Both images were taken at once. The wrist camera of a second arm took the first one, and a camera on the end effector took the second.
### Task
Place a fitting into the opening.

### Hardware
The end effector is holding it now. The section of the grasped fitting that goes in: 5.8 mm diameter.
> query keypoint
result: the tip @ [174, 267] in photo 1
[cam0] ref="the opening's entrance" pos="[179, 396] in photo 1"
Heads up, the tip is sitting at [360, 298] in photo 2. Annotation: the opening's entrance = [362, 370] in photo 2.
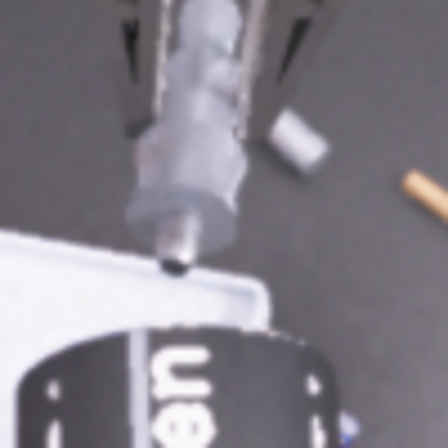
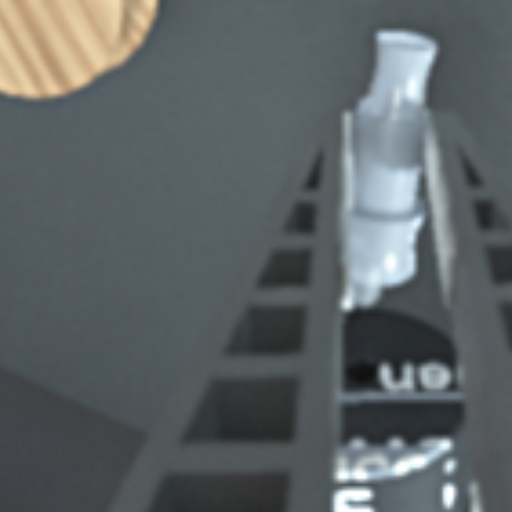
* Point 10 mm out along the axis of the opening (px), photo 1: [176, 327]
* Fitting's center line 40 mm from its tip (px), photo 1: [207, 44]
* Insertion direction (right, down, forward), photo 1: [0.04, 0.96, -0.28]
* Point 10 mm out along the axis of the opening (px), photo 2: [361, 326]
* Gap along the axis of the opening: 17.7 mm
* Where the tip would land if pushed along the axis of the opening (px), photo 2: [362, 379]
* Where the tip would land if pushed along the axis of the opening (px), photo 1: [181, 390]
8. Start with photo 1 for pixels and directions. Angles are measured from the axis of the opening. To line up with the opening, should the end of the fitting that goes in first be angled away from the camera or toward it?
away
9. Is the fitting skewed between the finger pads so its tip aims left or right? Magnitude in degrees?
Left, 10°
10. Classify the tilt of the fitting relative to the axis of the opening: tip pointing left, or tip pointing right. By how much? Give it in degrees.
Left, 9°
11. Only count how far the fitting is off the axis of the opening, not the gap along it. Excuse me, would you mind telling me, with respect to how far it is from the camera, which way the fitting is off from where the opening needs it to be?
Too near the camera
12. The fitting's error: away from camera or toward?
Toward the camera.
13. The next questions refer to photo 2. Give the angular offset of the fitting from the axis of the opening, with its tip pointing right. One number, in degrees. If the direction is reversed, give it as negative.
-10
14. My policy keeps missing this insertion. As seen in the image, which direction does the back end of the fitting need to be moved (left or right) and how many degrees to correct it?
Left, 10 degrees
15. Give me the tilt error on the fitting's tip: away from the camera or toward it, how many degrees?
Toward the camera, 6°
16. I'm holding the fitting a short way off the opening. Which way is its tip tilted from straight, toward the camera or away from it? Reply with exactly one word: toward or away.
toward
